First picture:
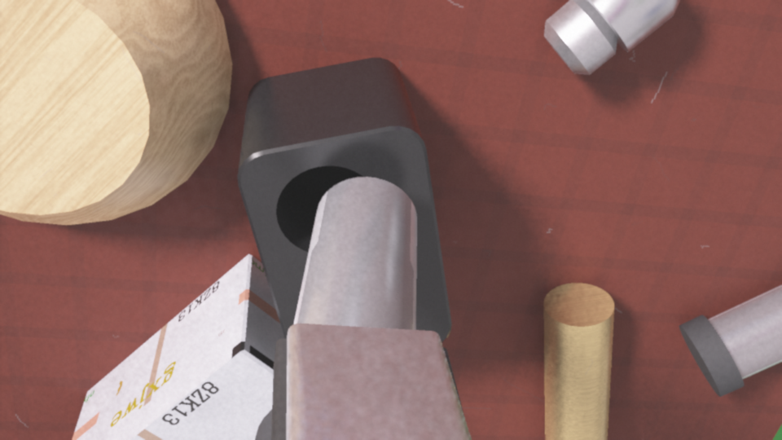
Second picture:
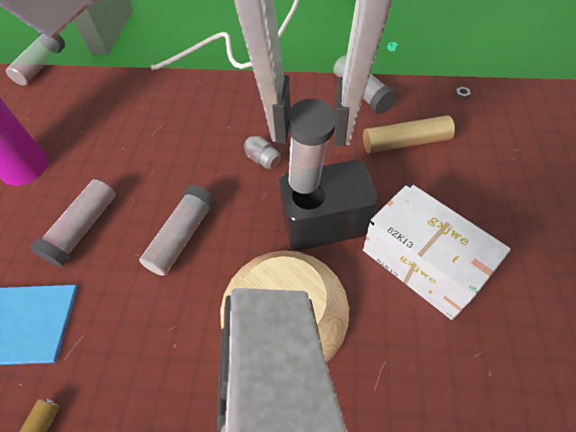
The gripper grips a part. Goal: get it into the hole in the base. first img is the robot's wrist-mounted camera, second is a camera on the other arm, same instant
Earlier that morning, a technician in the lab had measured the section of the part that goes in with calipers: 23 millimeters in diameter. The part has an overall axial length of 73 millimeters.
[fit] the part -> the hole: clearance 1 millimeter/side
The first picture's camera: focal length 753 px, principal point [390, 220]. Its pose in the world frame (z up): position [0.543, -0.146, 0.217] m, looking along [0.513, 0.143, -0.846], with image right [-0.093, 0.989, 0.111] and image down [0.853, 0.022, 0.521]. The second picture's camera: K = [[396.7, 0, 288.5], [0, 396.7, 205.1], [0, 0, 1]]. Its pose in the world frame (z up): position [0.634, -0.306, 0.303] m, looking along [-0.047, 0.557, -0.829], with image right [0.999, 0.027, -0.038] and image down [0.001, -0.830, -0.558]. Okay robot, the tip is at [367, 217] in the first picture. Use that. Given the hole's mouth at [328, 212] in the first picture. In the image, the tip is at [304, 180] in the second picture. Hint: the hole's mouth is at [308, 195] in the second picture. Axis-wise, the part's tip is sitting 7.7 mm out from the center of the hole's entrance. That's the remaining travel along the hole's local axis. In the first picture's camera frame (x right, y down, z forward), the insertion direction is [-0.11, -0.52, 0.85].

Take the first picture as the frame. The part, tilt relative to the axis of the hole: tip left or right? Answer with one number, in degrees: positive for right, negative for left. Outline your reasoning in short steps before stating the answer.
Tip at [367, 217]
30 mm back along its center line: [357, 304]
If it were straight, that would be at [379, 296]
The difference has a component of 22.9 px left
At about 5.1 px/mm, that's 22.9 / 5.1 = 4.5 mm
Its back end leans asin(4.5 / 30) = 9° that way, so its tip points right
Answer: 9
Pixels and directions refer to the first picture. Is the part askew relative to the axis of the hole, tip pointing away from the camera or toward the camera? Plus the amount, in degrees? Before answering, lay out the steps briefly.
If it were straight, the part would be seen about 32° from end-on
It's seen about 35° from end-on
Its back end leans 35 - 32 = 3° away from the camera, so its tip points toward the camera
Answer: Toward, 3 deg
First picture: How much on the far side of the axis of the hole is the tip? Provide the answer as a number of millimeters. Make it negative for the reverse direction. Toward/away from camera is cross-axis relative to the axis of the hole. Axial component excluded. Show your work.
The first picture: tip at [367, 217], hole at [328, 212]
The second picture: tip at [304, 180], hole at [308, 195]
Let g be the gap along the axis, d the offset away from the first picture's camera, and s the offset to the right in the first picture
s ≈ 8.8 mm
In the first picture it looks 1.9 mm out along the axis: 0.51 g + 0.86 d - 0.04 s = 1.9
In the second picture it looks -3.5 mm across the axis (right is positive): 0.99 d - 0.17 s = -3.5
Solving: g = 7.8 mm, d = -2.0 mm
Answer: -2.0
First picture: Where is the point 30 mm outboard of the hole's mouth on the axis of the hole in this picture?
[334, 287]
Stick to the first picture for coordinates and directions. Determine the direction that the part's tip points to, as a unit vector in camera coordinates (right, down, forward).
[0.04, -0.57, 0.82]
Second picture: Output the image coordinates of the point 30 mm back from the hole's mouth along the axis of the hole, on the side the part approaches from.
[308, 170]
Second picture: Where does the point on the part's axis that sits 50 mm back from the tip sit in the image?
[309, 141]
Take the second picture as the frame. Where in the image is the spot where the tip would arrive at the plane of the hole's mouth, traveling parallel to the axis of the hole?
[304, 186]
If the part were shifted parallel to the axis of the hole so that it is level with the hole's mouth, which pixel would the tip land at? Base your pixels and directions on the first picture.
[364, 200]
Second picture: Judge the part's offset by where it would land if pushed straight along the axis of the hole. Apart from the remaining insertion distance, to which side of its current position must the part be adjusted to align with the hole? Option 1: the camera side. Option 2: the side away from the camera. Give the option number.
1
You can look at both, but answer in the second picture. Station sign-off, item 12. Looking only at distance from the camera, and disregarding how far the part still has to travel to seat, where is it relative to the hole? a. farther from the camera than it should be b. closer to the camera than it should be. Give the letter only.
a
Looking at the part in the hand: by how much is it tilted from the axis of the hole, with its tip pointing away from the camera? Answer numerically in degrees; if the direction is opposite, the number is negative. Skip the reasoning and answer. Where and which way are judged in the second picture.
8
